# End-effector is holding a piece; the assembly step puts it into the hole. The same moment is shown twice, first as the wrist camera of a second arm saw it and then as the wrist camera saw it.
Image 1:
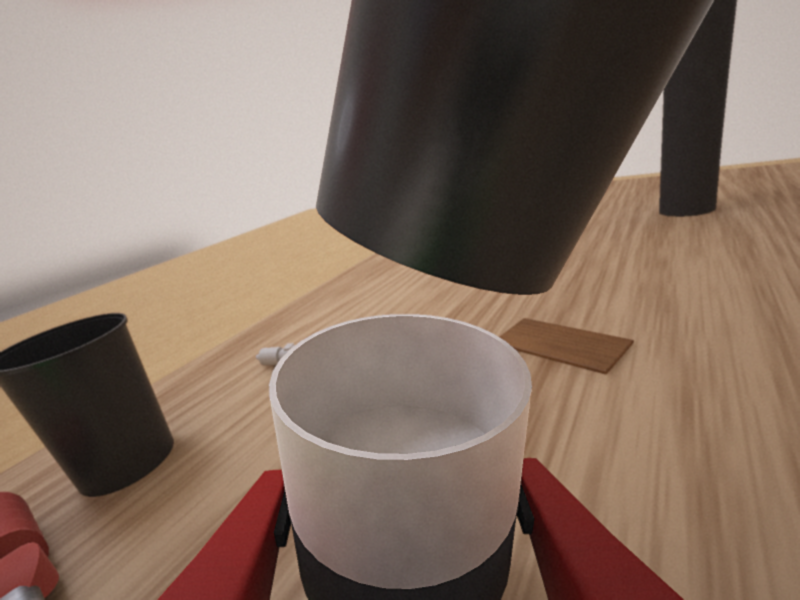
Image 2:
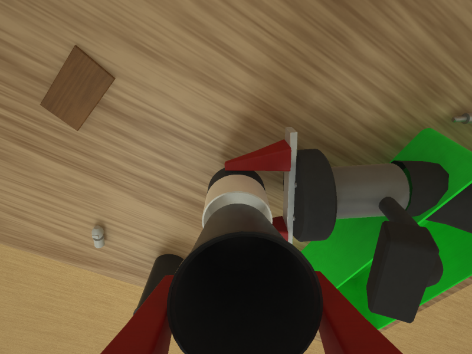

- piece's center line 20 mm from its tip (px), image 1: [473, 131]
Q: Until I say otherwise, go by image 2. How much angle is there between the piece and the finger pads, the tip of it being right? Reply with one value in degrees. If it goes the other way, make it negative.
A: -1
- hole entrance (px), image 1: [400, 366]
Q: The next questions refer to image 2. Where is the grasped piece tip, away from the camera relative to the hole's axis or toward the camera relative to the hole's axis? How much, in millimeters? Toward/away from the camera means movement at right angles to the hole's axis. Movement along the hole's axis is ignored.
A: 7.6 mm toward
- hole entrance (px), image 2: [237, 222]
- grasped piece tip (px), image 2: [237, 237]
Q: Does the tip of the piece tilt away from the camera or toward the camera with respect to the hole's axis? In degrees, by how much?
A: 19° away
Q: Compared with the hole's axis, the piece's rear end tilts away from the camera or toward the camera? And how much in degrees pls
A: 19° toward
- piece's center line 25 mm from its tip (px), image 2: [239, 252]
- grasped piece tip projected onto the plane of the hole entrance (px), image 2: [236, 214]
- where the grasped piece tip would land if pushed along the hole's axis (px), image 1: [434, 365]
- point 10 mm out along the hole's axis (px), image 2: [237, 230]
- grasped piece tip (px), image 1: [435, 236]
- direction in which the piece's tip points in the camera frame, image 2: [-0.03, -0.09, 1.00]
